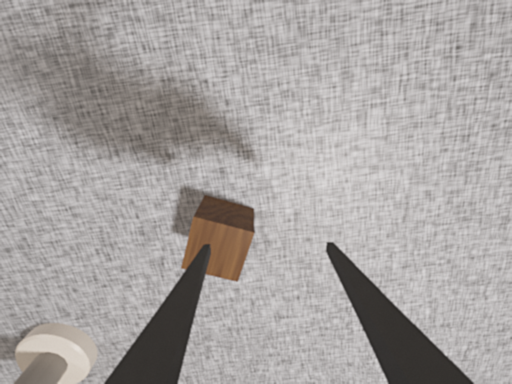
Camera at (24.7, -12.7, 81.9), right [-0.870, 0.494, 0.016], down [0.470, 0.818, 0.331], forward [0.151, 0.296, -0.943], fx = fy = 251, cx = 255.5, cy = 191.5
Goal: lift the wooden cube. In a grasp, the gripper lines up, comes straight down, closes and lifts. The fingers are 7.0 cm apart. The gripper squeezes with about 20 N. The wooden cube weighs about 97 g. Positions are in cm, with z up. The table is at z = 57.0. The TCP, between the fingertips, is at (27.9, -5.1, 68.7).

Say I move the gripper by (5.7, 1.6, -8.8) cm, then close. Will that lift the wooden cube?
Yes.

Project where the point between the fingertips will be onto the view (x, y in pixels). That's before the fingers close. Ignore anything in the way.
(220, 236)

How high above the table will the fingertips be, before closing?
2.9 cm
